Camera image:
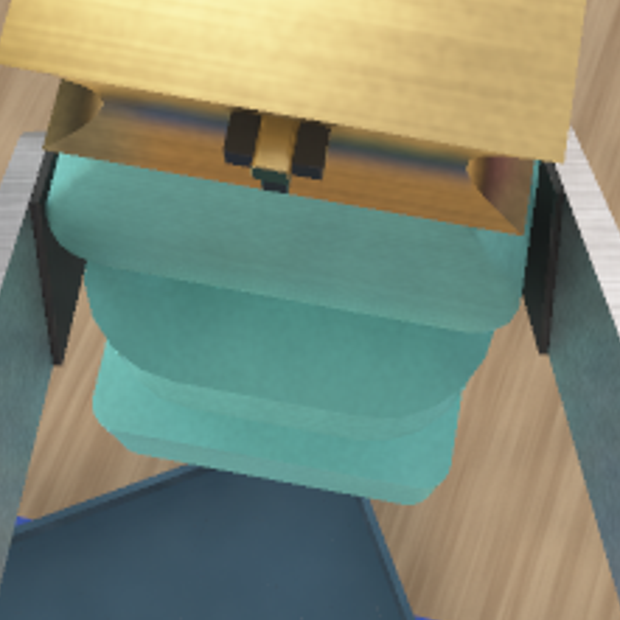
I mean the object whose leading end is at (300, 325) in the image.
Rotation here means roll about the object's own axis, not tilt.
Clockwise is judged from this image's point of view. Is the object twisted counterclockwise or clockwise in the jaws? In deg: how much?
12° clockwise
